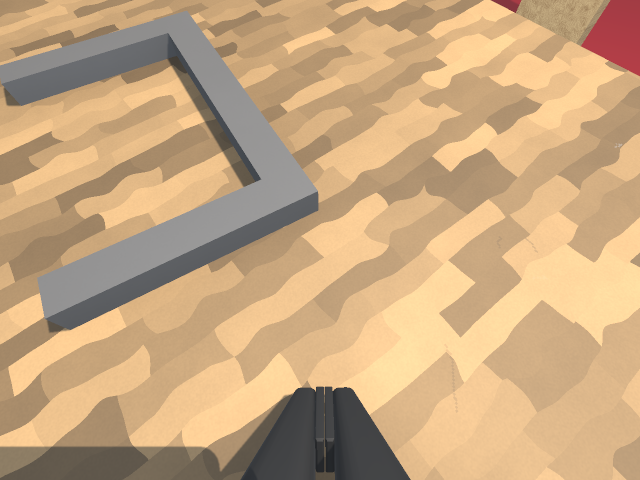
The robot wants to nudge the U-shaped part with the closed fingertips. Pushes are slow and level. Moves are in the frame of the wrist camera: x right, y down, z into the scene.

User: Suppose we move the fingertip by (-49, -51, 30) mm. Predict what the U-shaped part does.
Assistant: It slides along with almost no turn.
